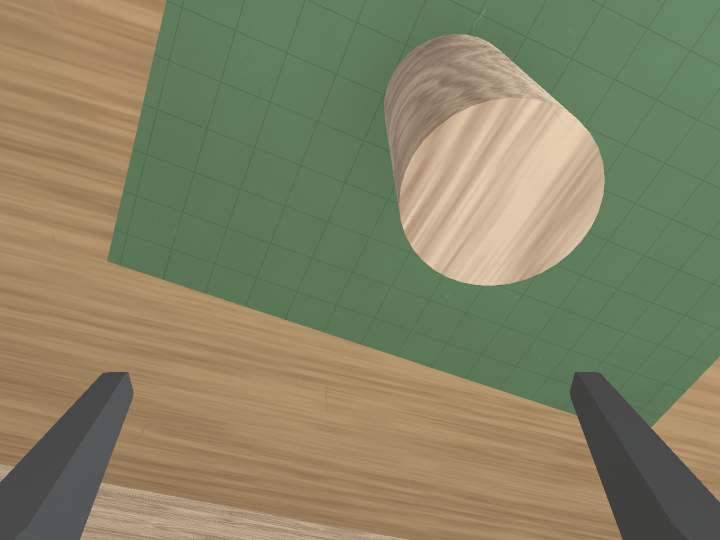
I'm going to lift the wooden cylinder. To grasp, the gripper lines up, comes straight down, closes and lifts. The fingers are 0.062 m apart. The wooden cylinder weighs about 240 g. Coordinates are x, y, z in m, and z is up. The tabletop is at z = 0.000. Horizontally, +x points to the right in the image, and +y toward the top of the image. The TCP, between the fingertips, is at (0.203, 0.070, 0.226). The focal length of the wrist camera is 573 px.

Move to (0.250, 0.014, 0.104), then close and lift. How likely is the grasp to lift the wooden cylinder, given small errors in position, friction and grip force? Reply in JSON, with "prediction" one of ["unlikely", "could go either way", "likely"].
{"prediction": "unlikely"}
